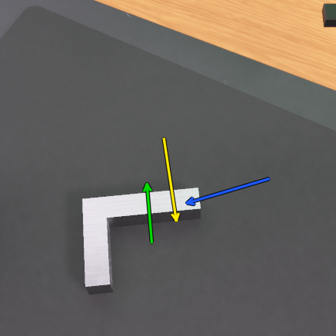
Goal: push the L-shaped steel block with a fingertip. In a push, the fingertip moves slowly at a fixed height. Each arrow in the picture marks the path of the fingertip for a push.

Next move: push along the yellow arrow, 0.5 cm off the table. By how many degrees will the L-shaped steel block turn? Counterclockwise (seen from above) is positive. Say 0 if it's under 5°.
-27
